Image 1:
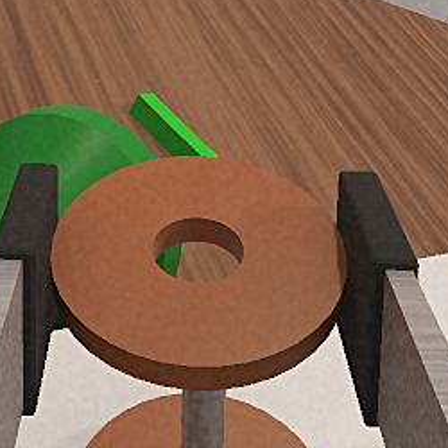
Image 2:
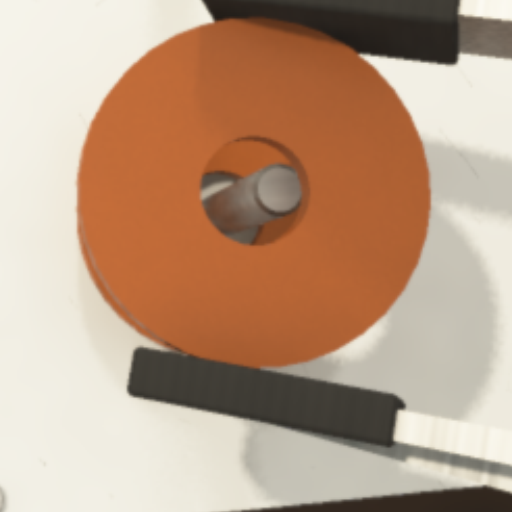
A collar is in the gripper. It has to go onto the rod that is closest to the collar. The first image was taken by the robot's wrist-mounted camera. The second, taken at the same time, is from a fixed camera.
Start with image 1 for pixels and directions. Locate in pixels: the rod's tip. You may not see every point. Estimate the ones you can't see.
(207, 305)
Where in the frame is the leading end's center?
(197, 273)
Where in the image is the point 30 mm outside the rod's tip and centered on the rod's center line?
(215, 135)
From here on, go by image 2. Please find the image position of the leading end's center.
(247, 193)
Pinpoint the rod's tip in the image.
(279, 189)
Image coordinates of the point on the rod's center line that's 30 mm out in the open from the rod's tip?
(338, 164)
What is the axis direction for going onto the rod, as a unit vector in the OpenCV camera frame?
[0.00, 0.14, 0.99]
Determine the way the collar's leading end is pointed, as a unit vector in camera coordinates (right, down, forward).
[0.00, 0.13, 0.99]
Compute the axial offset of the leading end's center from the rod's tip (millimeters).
2.0 mm
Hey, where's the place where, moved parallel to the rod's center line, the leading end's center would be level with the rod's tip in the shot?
(244, 195)
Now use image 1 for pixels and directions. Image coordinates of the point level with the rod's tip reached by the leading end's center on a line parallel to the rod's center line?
(196, 283)
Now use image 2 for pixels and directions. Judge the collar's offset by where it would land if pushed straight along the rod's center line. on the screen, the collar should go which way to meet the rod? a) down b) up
b
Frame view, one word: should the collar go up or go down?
up
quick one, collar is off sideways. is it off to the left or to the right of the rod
to the left
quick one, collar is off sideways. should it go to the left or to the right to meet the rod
to the right
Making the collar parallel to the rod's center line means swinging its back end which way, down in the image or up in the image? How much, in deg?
up, 1°
